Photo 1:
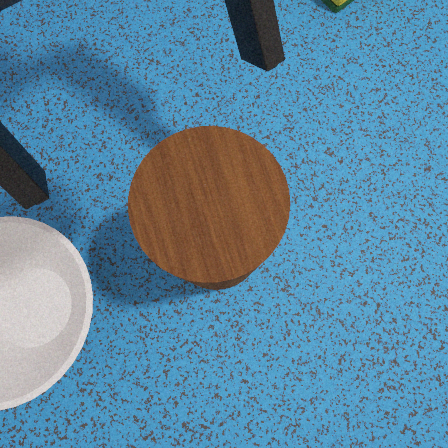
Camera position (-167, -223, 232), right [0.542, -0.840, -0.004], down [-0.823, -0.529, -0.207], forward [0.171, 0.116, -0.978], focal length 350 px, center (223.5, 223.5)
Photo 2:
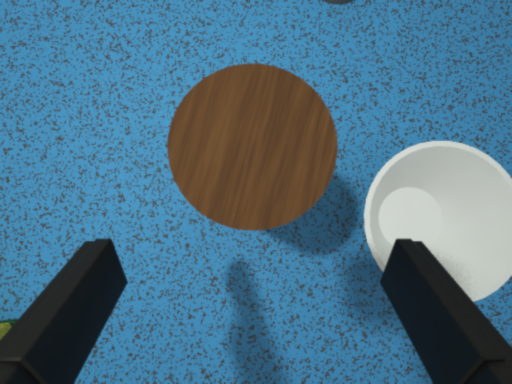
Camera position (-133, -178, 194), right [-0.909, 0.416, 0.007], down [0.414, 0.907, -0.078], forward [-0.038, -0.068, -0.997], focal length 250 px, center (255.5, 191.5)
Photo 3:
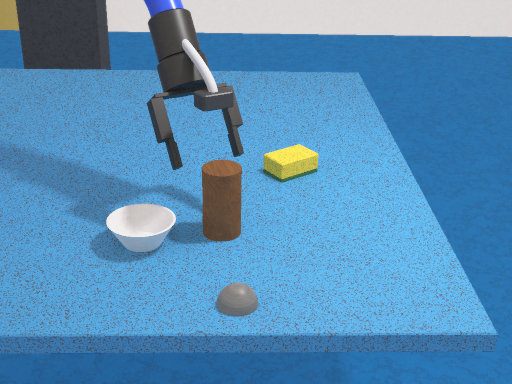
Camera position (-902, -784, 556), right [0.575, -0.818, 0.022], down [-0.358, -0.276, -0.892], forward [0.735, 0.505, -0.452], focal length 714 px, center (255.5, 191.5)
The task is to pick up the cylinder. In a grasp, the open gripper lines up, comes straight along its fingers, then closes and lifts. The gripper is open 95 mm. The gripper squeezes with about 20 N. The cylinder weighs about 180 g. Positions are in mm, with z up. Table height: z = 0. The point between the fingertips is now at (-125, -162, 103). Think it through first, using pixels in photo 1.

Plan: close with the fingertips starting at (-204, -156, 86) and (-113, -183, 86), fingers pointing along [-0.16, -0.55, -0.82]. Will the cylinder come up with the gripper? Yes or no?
Open fingertips: (39, 285) and (215, 144)
Their height above the table: 86 mm
Way in: a finger hits the cylinder at (223, 140).
Answer: No
